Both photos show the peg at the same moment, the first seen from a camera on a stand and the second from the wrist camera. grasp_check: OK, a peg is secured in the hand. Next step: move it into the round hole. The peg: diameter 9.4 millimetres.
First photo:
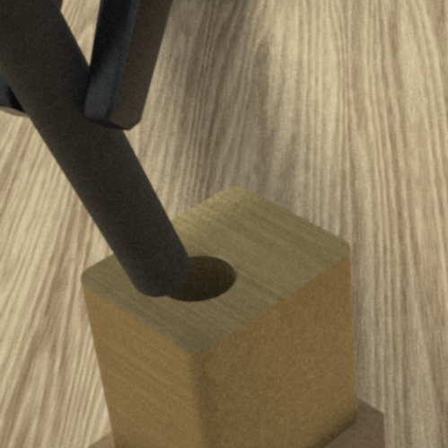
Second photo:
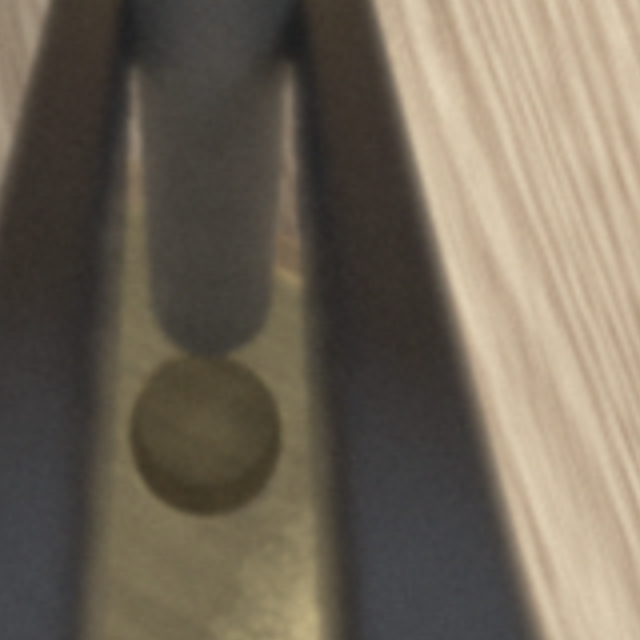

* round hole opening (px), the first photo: (197,276)
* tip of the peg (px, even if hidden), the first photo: (163,273)
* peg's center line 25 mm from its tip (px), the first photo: (113,186)
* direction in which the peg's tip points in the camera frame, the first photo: [0.10, 0.51, 0.85]
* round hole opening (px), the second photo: (205,435)
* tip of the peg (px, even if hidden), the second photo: (210,301)
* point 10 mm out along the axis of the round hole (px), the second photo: (205,451)
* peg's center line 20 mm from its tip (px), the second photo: (211,194)
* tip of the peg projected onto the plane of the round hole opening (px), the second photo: (211,295)
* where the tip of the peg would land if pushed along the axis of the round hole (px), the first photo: (169,316)
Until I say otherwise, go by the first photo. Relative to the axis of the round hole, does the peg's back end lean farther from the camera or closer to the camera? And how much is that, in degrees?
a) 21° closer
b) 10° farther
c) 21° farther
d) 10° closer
a
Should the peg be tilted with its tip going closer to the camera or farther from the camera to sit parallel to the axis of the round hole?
closer
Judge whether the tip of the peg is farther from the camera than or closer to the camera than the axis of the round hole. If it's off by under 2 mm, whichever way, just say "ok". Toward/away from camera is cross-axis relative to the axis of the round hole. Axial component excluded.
closer
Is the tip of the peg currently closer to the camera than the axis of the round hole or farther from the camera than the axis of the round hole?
closer
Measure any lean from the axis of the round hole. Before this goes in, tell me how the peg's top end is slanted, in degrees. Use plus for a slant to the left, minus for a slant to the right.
+11°
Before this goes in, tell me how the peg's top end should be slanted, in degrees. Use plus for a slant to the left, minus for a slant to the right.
-11°
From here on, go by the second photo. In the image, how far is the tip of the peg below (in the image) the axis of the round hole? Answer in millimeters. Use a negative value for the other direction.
-11
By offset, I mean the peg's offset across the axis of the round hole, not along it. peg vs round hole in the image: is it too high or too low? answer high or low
high
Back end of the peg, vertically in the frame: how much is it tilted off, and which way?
24°, up
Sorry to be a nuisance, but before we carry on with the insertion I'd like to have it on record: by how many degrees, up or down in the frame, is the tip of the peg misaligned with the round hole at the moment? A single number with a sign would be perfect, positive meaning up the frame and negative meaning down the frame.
-24°
